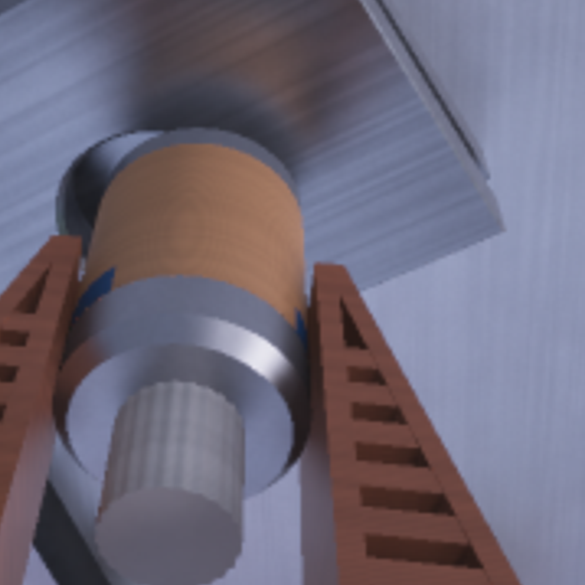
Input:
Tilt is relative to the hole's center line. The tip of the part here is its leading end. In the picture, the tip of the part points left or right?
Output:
left
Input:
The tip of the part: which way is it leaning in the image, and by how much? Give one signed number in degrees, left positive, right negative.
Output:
1.9°
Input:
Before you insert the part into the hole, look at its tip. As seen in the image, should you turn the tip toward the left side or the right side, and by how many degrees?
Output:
The right side, 1.9 degrees
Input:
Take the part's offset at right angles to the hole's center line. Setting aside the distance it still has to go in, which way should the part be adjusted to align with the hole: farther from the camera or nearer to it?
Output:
Farther
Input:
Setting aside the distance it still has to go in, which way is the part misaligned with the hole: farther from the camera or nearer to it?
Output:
Nearer
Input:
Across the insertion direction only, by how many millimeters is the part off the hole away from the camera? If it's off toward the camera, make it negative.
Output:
-6.4 mm
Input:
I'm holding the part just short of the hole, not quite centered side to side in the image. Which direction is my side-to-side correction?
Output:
Leftward.
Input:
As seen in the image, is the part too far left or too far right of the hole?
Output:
Too far right
